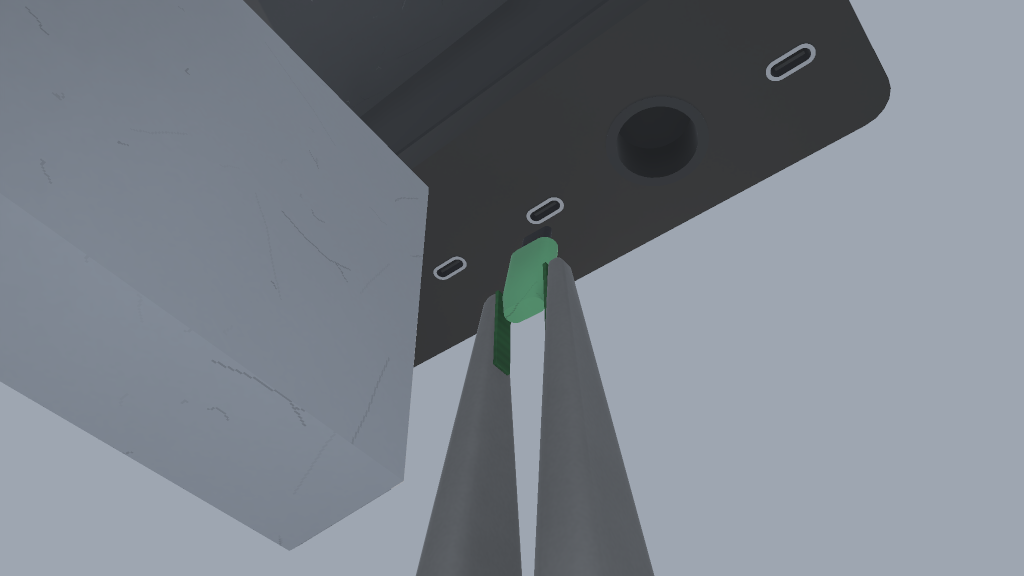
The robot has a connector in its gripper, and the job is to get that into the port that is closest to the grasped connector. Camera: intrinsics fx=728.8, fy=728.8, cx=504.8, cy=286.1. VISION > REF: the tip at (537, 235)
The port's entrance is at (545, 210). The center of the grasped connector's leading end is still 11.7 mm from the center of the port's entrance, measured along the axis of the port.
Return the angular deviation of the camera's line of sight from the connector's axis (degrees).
36

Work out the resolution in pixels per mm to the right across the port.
3.9

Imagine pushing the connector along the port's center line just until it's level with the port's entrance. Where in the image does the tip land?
(539, 207)

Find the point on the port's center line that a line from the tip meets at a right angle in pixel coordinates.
(543, 238)

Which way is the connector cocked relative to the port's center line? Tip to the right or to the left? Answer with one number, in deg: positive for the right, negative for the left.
3

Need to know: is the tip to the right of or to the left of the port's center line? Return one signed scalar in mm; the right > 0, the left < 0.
-1

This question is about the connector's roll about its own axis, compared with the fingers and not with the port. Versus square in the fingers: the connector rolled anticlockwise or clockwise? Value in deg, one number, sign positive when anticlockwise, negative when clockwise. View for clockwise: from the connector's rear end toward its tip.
-1

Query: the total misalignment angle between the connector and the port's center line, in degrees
4
